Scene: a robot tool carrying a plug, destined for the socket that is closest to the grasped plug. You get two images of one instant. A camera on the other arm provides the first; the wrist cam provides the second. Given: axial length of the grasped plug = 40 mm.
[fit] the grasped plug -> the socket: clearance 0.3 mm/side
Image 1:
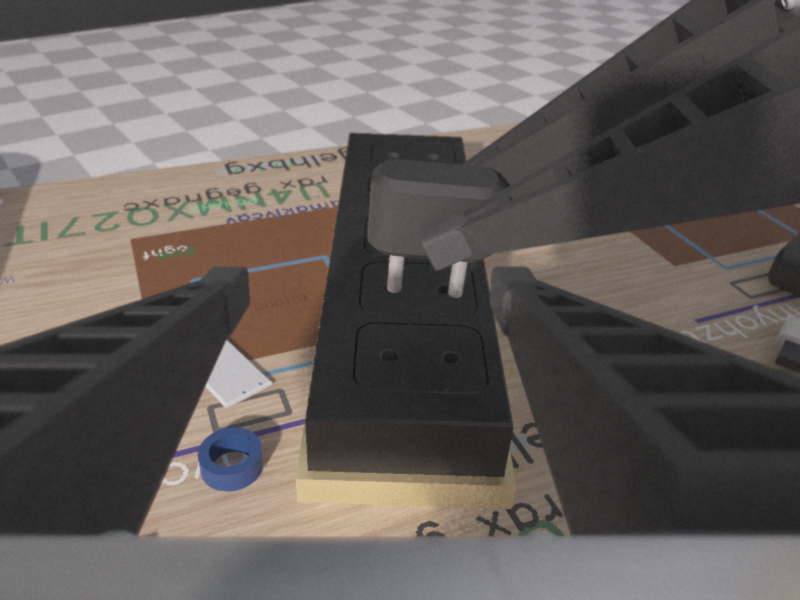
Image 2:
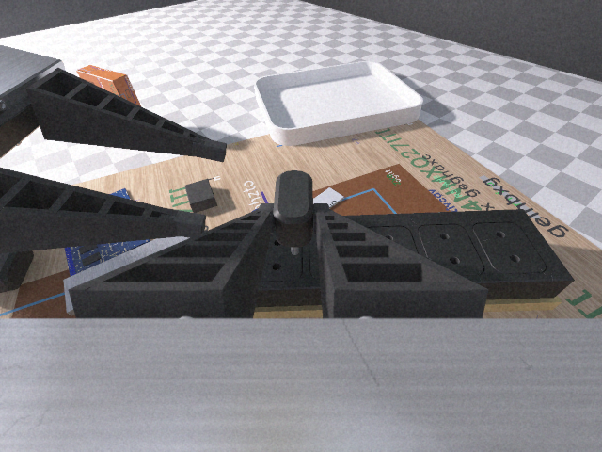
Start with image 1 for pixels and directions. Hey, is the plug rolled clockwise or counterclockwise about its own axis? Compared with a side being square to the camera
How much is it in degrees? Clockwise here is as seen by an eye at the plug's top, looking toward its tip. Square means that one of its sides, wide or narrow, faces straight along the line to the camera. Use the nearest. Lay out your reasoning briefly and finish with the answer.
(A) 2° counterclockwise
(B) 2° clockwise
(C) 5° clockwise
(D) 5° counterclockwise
Across its tip, its midline runs from x=387, y=289 to x=461, y=295
Square to the camera, that would run from x=387, y=287 to x=461, y=297
So it's rolled about 5° counterclockwise
Final answer: D

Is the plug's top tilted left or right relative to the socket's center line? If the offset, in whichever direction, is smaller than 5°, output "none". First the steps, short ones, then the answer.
Tip at x=424, y=292
30 mm back along its center line: x=435, y=205
If it were straight, that would be at x=430, y=206
The difference has a component of 4.6 px right
At about 3.5 px/mm, that's 4.6 / 3.5 = 1.3 mm
Its top leans asin(1.3 / 30) = 2° that way, so its tip points left
Final answer: none

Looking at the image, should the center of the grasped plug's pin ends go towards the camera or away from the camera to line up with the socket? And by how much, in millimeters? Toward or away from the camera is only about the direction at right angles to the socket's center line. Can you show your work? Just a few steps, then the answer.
Image 1: tip at x=424, y=292, socket at x=420, y=355
Image 2: tip at x=295, y=239, socket at x=277, y=253
Let g be the gap along the axis, d the offset away from image 1's camera, and s the offset to the right in image 1
s ≈ -0.2 mm
In image 1 it looks 19.7 mm out along the axis: 0.76 g + 0.65 d = 19.7
In image 2 it looks 12.1 mm across the axis (right is positive): 0.97 d - 0.25 s = 12.1
Solving: g = 15.3 mm, d = 12.4 mm
Final answer: towards, 12.4 mm
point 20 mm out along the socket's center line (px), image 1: x=424, y=303
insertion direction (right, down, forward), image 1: [-0.04, 0.81, 0.58]
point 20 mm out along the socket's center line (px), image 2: x=273, y=233
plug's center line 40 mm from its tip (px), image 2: x=293, y=192
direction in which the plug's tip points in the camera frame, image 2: [0.00, 0.65, 0.76]
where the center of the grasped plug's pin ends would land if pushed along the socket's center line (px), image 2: x=296, y=254
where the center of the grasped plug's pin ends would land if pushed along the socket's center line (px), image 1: x=421, y=330

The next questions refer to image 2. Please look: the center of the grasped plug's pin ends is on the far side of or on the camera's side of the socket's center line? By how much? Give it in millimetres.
camera's side, 2.3 mm

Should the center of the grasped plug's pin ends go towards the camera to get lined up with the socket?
no
